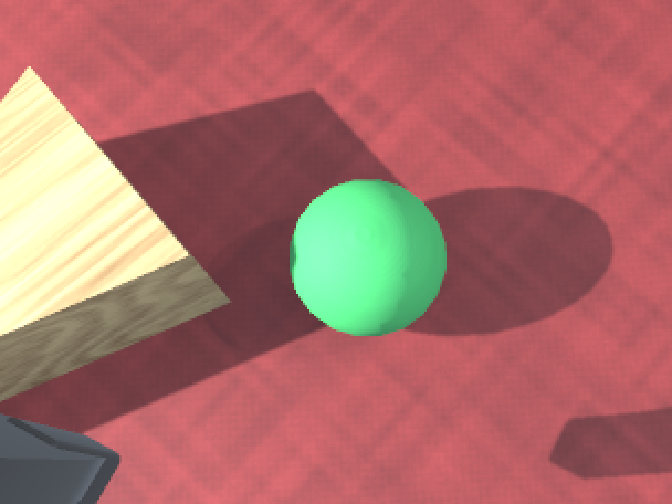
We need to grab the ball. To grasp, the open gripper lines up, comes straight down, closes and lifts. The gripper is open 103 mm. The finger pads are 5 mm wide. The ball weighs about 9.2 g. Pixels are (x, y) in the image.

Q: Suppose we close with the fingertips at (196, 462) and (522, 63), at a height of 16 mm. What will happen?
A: It's held firmly, and lifts cleanly.
